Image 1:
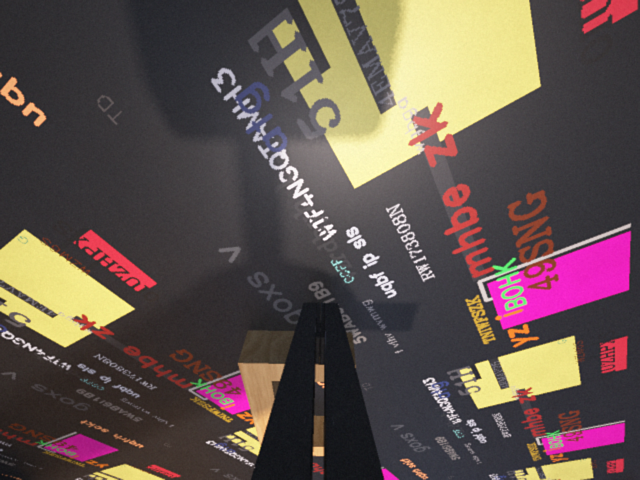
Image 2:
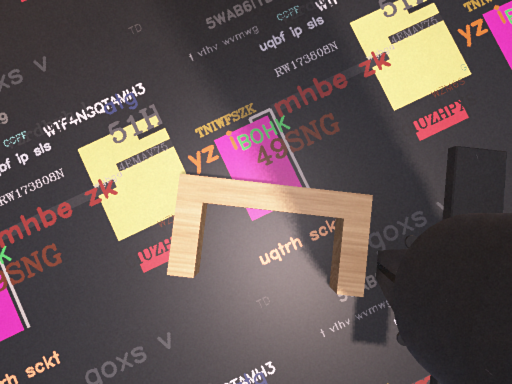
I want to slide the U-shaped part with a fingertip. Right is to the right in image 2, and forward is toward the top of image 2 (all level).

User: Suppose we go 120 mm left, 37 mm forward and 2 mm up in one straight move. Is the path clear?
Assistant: No
